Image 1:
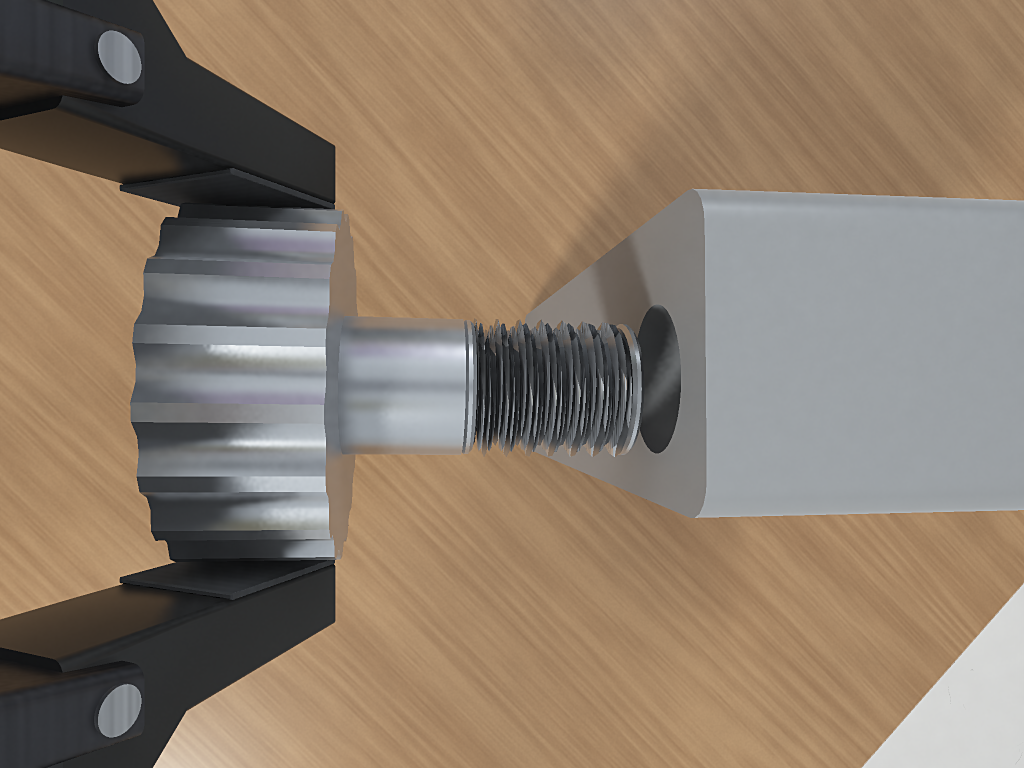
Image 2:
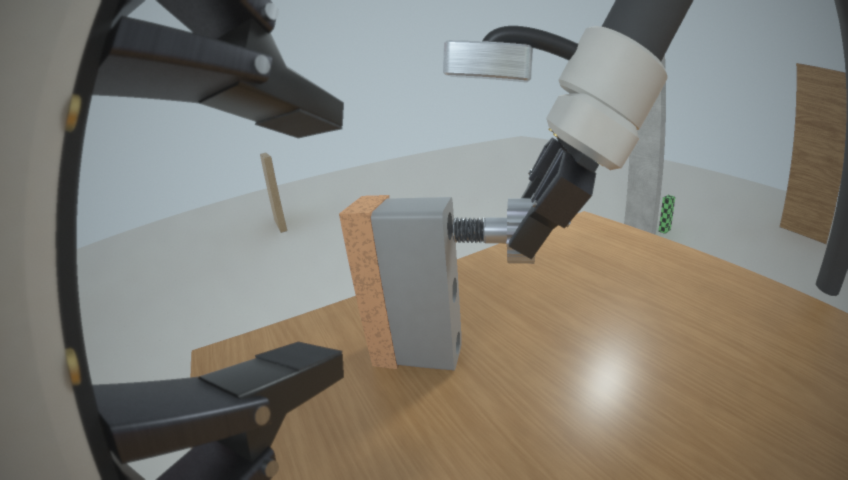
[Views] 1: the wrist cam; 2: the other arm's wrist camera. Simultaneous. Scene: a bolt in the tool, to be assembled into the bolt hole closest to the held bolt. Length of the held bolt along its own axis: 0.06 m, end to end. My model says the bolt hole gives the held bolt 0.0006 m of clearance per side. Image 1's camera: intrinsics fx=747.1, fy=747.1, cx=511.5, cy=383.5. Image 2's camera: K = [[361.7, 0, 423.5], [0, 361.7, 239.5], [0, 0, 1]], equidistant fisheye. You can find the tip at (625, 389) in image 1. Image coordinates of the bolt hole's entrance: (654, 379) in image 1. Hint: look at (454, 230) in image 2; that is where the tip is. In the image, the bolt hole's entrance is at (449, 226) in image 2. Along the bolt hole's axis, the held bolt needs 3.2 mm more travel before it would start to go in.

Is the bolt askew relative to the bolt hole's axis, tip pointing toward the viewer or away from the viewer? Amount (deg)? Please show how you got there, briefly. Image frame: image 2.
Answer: If it were straight, the bolt would be seen about 80° from end-on
It's seen about 79° from end-on
Its tail end leans 80 - 79 = 1° toward the viewer, so its tip points away from the viewer
=> 1 degree away
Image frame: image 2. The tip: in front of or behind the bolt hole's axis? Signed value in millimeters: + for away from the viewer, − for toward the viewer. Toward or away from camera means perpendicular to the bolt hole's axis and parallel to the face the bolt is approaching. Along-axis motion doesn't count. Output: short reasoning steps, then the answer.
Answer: Image 2: tip at (454, 230), bolt hole at (449, 226)
Image 1: tip at (625, 389), bolt hole at (654, 379)
Let g be the gap along the axis, d the offset away from image 2's camera, and s the offset downward in image 2
s ≈ 3.0 mm
In image 2 it looks 3.7 mm out along the axis: 0.98 g + 0.19 d = 3.7
In image 1 it looks 1.6 mm across the axis (down is positive): 0.94 d - 0.35 s = 1.6
Solving: g = 3.2 mm, d = 2.8 mm
=> 2.8
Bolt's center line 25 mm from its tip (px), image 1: (455, 386)
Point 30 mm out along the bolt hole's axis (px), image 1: (443, 378)
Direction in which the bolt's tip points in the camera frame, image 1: [0.99, 0.02, 0.13]
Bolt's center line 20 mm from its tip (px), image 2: (481, 230)
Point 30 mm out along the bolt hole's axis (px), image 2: (489, 226)
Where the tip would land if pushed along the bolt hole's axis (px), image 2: (450, 230)
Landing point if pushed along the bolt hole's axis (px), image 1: (646, 389)
